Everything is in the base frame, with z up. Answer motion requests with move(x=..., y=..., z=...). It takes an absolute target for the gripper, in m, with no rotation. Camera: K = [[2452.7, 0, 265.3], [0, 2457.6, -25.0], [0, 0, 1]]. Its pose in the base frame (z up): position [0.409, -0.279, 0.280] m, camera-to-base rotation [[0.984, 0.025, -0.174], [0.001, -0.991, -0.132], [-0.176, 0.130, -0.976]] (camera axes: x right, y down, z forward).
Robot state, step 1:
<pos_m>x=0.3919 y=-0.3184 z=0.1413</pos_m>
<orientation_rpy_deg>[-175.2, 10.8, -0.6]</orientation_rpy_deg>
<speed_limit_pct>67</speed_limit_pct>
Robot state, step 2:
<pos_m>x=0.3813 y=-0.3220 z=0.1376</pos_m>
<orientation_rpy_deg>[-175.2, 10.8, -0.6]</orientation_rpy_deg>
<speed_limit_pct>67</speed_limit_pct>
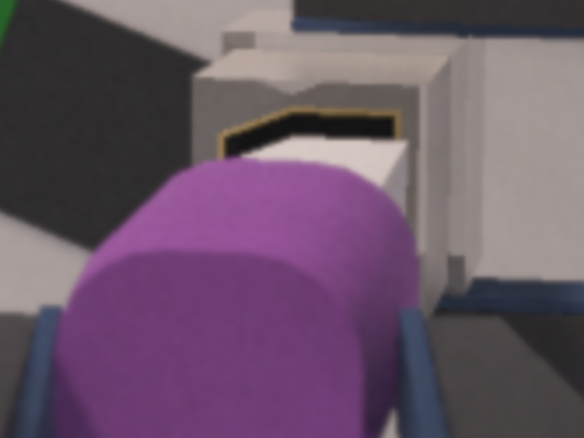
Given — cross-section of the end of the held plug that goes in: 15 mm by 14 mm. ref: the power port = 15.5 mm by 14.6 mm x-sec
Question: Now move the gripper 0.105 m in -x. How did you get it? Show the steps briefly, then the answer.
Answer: Now at x=0.3813 y=-0.3220 z=0.1376
Move by x=-0.1050 y=0.0000 z=0.0000
x: 0.3813 - 0.1050 = 0.2763
y: -0.3220 + 0.0000 = -0.3220
z: 0.1376 + 0.0000 = 0.1376
Final answer: move(x=0.2763, y=-0.3220, z=0.1376)

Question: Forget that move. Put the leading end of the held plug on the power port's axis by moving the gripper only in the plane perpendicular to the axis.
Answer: move(x=0.3772, y=-0.3241, z=0.1377)

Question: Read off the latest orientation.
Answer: [-175.2, 10.8, -0.6]

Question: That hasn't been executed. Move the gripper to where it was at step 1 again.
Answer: move(x=0.3919, y=-0.3184, z=0.1413)
